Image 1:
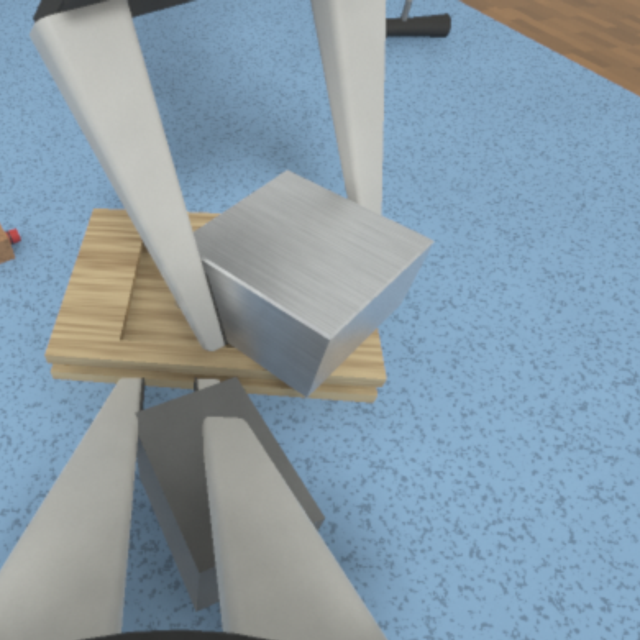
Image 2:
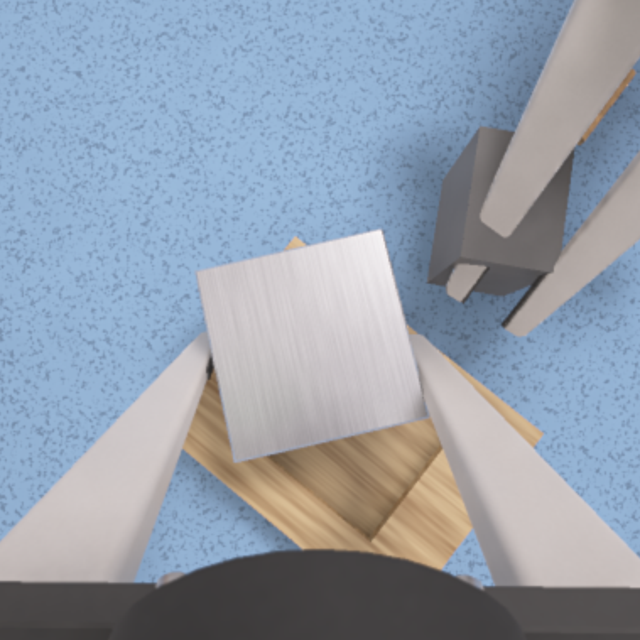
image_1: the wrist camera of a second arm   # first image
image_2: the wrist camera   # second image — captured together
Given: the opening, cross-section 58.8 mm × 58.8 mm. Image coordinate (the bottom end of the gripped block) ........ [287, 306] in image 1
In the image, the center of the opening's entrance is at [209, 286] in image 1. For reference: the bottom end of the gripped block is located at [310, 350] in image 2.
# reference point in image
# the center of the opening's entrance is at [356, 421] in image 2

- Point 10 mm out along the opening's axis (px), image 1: [210, 265]
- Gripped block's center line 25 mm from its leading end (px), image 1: [303, 249]
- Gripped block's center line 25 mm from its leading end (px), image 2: [310, 343]
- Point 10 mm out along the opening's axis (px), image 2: [360, 424]
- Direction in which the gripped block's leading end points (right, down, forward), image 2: [0.02, 0.09, 1.00]
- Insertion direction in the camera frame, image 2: [0.00, 0.07, 1.00]
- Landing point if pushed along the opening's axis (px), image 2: [310, 351]
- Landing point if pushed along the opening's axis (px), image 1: [287, 308]
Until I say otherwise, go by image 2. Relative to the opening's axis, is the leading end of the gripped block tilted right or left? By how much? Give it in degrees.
Right, 1°
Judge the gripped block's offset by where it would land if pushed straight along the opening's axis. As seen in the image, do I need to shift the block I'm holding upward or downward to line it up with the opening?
downward
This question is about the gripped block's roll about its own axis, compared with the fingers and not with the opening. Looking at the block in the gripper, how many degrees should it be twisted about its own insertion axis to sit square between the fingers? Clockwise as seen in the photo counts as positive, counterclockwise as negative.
13°
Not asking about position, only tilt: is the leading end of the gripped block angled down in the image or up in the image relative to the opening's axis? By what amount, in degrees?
Down, 1°
